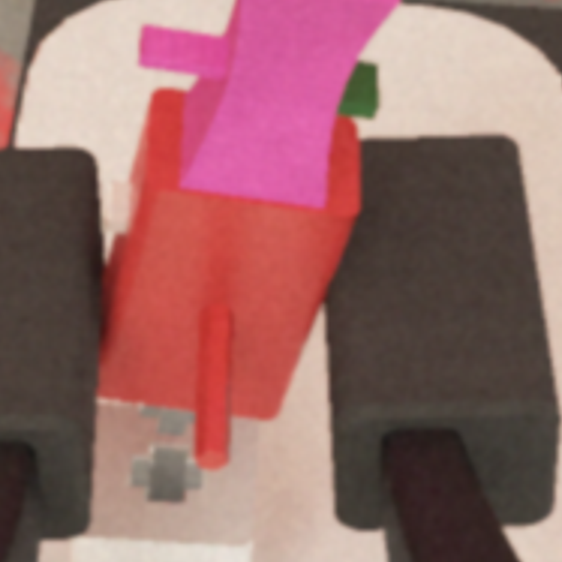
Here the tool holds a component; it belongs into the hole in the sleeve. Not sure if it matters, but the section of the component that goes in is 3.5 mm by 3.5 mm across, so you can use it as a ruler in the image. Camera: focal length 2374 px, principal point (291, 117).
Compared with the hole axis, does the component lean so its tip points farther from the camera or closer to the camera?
farther

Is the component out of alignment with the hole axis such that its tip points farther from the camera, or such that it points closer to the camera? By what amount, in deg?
8.7 deg farther

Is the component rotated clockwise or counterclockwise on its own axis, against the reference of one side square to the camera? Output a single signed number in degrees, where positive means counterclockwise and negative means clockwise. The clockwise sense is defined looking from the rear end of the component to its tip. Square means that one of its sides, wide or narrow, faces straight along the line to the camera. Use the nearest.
12.5

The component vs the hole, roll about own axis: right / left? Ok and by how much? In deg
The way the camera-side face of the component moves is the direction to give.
2.7 deg right

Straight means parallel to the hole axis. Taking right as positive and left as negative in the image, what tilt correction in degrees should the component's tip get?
9.2°

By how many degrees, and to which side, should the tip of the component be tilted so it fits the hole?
9.2° to the right

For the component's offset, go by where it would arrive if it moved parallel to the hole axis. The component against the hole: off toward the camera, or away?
away
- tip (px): (170, 409)
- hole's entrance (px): (167, 472)
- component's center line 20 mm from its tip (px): (242, 187)
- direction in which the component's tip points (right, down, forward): [-0.22, 0.64, 0.73]
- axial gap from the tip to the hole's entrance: 3.7 mm
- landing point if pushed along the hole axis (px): (169, 454)
